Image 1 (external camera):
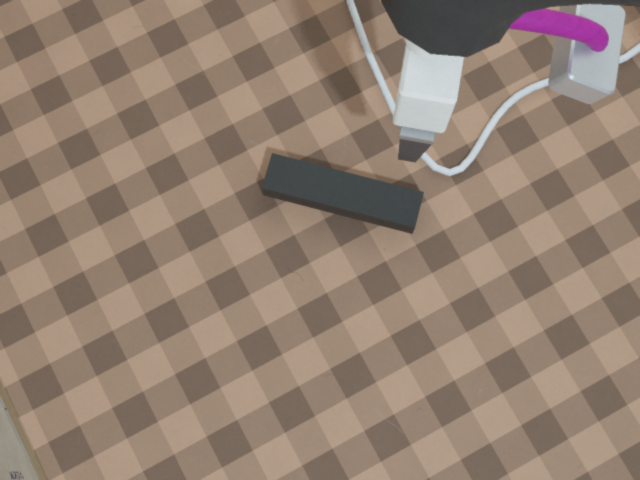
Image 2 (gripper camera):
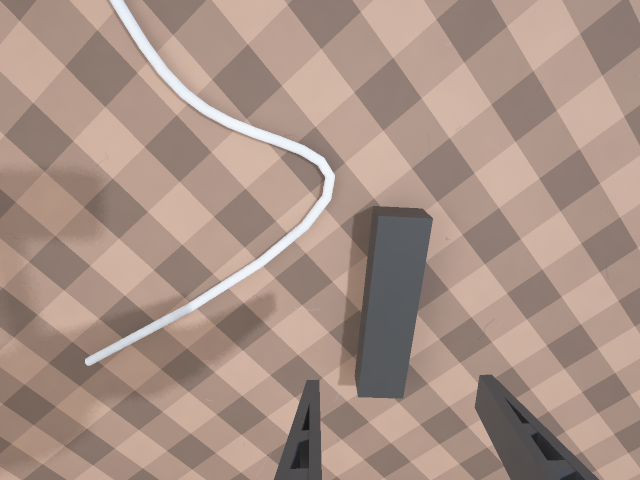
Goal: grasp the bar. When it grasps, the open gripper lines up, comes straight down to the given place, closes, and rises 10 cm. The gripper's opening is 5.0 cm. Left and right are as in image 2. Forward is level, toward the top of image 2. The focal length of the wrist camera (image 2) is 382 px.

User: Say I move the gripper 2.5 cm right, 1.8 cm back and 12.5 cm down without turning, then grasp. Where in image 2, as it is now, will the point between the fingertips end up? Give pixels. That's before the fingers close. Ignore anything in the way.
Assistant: (394, 275)

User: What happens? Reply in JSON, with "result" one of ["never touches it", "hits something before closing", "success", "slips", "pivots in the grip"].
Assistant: {"result": "success"}

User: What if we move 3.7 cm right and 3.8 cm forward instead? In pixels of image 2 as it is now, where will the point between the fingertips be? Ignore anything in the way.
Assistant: (538, 285)

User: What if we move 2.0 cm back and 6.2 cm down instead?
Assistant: (368, 335)
